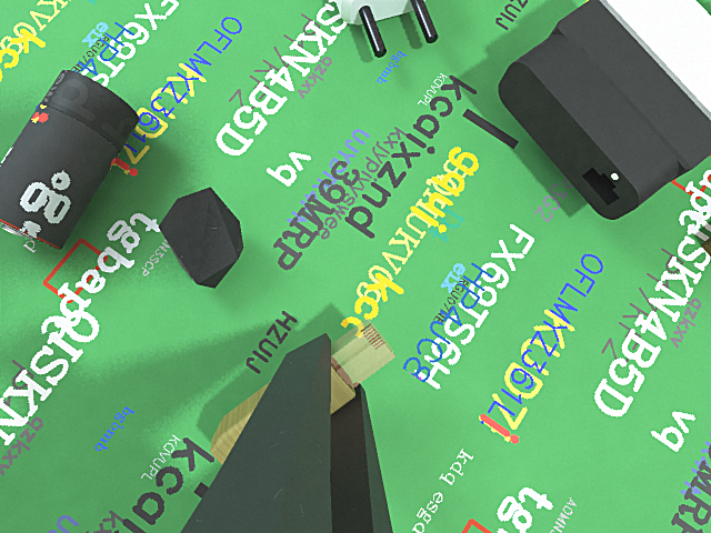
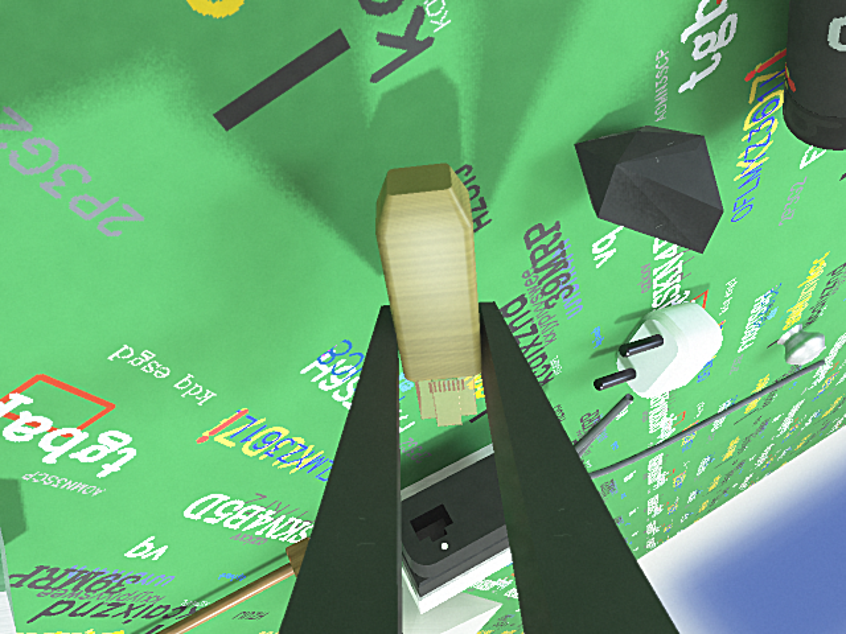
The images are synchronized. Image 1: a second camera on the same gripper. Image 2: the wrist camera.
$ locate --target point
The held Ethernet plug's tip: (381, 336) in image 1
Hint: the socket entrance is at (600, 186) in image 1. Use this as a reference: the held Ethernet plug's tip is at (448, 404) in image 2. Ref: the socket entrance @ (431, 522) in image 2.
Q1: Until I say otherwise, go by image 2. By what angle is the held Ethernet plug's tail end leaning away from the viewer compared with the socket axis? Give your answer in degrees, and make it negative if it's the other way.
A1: 10
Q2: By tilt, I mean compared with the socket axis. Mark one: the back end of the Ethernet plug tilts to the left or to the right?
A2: left
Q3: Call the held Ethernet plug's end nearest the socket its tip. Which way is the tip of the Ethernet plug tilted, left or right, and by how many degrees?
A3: Right, 5 degrees
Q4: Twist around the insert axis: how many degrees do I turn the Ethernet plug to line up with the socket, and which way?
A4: 25°, counterclockwise
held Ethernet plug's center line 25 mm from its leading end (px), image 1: (309, 390)
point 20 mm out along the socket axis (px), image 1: (551, 224)
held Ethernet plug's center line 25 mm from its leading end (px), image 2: (437, 322)
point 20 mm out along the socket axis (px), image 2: (430, 501)
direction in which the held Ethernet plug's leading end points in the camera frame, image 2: [0.11, 0.71, 0.70]
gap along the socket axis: 81.0 mm
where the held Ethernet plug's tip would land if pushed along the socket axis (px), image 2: (447, 521)
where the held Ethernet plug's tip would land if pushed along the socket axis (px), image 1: (594, 172)
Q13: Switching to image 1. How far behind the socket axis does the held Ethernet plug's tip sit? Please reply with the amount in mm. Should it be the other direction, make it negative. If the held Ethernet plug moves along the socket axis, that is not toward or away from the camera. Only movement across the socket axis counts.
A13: -2.4
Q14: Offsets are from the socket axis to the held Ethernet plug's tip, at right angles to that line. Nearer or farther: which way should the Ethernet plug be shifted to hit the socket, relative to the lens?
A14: Farther
